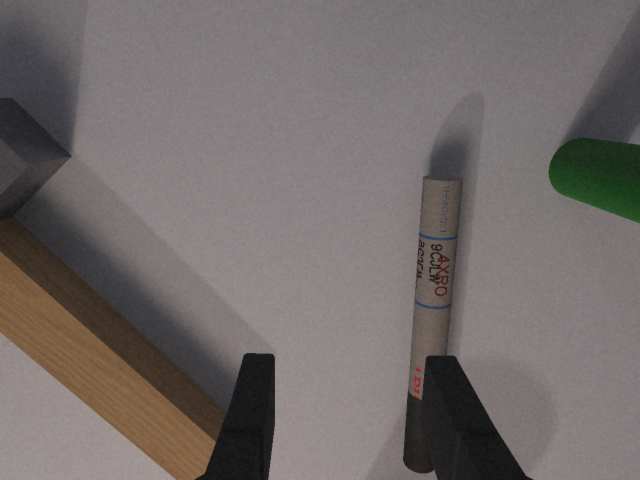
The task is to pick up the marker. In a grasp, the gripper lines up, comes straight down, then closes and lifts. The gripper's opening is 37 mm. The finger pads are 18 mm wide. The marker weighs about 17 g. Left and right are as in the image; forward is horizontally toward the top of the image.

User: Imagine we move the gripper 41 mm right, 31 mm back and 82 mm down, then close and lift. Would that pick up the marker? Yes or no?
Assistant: No
